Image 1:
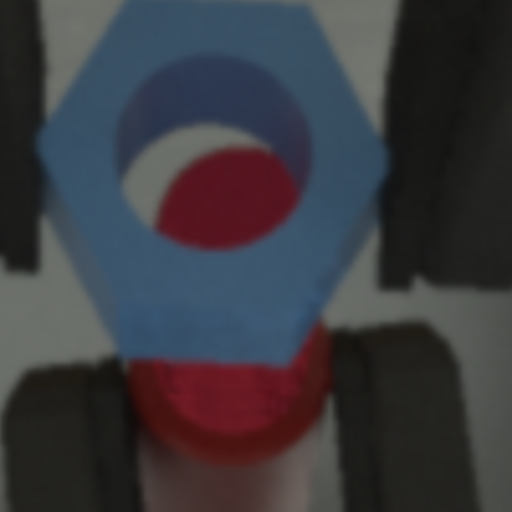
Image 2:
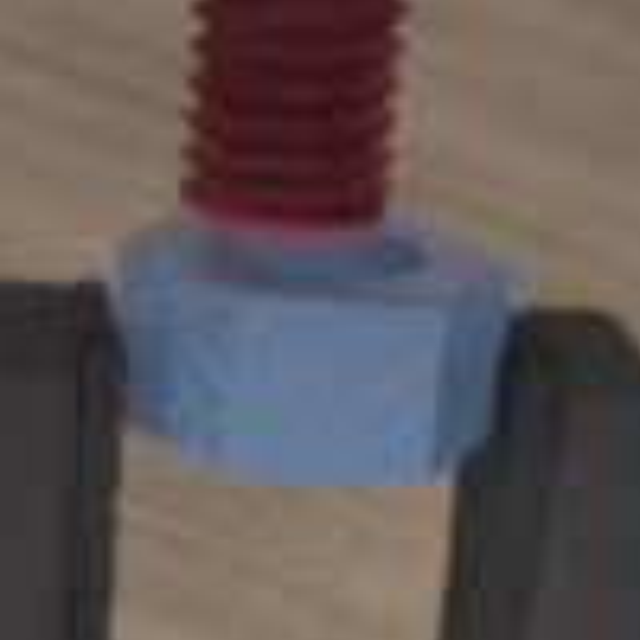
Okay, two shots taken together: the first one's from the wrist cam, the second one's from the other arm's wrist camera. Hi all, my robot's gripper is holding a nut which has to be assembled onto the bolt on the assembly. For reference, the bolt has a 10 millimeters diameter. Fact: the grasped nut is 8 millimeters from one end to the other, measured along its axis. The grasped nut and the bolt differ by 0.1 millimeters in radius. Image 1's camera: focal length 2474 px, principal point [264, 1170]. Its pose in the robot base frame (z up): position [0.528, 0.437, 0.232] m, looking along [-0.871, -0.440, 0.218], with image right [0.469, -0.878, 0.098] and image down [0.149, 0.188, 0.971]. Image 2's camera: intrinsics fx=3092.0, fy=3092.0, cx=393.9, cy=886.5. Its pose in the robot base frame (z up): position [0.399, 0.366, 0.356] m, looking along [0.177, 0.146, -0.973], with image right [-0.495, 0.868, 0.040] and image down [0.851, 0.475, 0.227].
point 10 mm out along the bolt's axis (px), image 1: [247, 153]
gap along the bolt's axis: 1.5 mm
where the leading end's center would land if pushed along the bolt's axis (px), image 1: [209, 229]
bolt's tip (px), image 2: [282, 212]
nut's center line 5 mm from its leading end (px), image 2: [308, 352]
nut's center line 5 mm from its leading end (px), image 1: [211, 180]
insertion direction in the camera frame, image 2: [0.10, -0.89, -0.44]
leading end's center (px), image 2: [318, 247]
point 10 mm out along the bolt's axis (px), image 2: [264, 421]
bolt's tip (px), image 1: [241, 229]
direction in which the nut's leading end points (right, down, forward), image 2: [0.11, -0.89, -0.44]
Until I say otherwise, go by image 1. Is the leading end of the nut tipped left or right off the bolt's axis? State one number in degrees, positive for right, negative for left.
0
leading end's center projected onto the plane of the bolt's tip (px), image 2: [321, 214]
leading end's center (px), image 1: [209, 218]
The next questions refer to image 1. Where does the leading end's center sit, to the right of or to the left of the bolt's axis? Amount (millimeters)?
1.8 mm left
